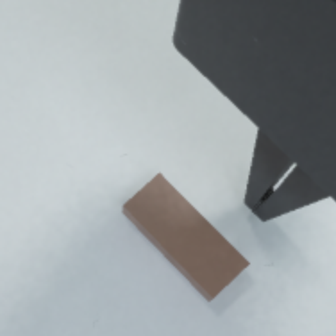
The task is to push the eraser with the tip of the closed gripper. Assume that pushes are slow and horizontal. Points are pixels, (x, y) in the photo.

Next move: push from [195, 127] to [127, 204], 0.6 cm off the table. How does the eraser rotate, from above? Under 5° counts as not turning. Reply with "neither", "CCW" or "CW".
CCW
